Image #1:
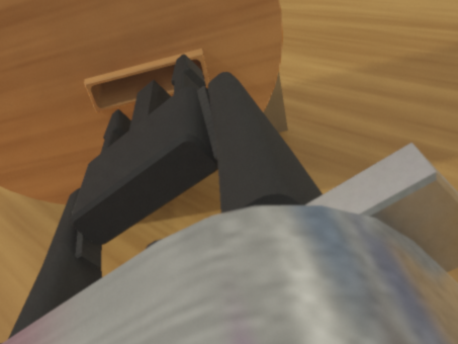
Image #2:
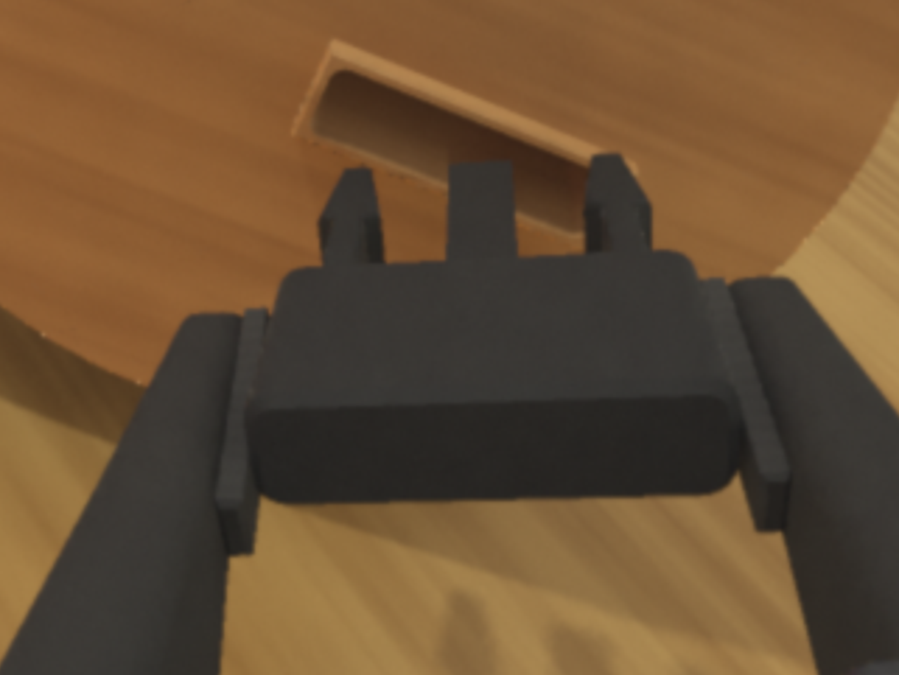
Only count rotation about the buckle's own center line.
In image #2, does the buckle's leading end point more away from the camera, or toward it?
away
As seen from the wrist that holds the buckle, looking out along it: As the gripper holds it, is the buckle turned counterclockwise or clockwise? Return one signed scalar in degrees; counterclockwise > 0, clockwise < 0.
0
